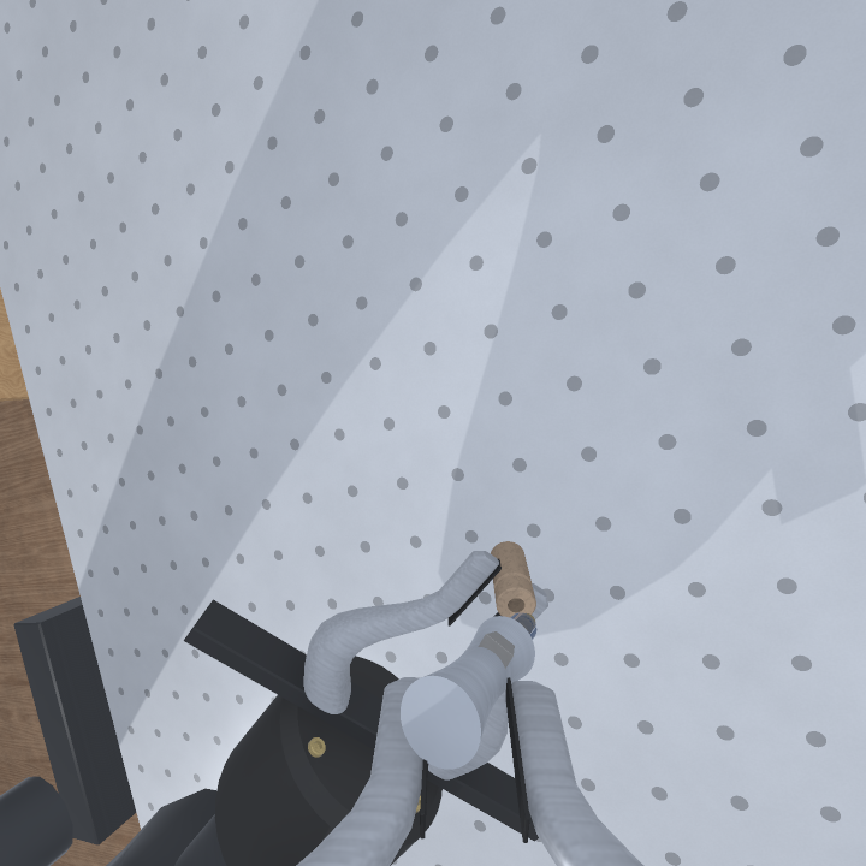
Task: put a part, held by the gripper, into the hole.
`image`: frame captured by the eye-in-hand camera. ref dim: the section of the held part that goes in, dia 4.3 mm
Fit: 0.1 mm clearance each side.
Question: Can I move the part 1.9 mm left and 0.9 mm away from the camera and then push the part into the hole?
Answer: Not yet. Tilt the part's back end 18° right and 27° away from the camera, pivoting on its tip. Then make that move, and push it straight in.
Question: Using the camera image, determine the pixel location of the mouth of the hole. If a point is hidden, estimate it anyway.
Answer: (516, 605)
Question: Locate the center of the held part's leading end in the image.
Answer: (527, 621)
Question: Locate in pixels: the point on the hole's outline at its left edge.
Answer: (507, 606)
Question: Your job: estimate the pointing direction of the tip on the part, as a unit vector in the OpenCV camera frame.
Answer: [0.42, 0.06, 0.91]
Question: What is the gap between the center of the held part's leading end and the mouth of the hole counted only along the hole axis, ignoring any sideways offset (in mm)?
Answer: 7.7
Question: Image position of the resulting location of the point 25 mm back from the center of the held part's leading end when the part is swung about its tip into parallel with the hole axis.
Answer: (545, 709)
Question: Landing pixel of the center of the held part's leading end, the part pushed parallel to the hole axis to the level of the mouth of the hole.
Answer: (523, 601)
